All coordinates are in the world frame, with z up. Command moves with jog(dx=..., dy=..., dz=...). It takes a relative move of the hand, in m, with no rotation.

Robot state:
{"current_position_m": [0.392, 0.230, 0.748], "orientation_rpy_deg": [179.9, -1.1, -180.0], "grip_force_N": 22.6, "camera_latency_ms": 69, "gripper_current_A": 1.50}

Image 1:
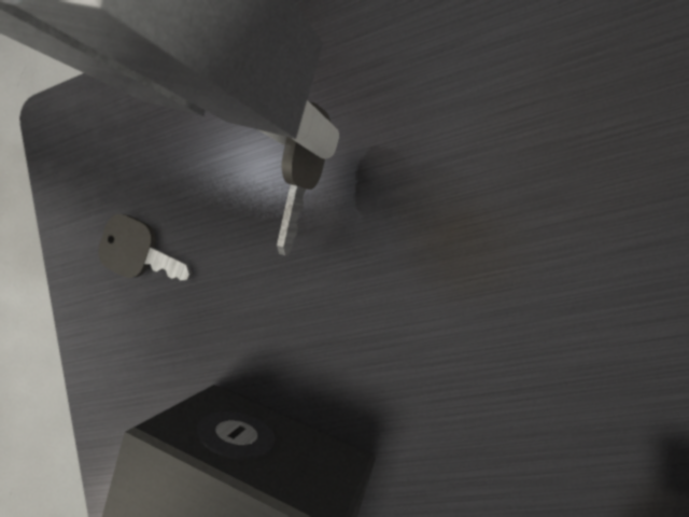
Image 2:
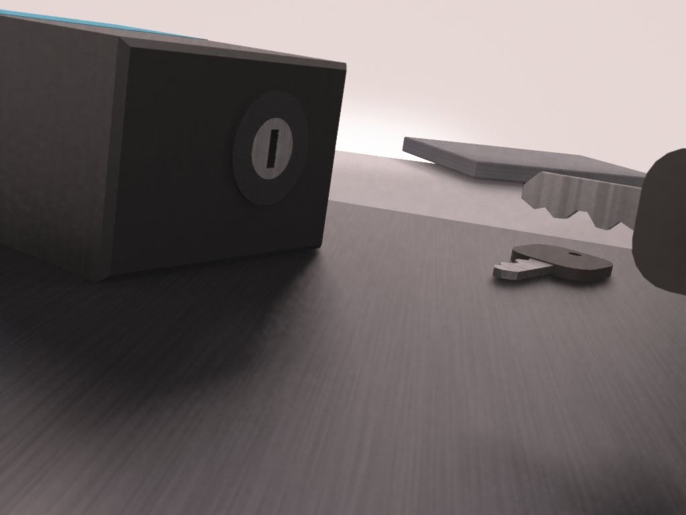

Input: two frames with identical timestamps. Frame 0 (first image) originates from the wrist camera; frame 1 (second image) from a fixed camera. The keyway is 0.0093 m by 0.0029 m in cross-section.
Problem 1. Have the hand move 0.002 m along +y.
jog(dx=0.000, dy=0.002, dz=0.000)
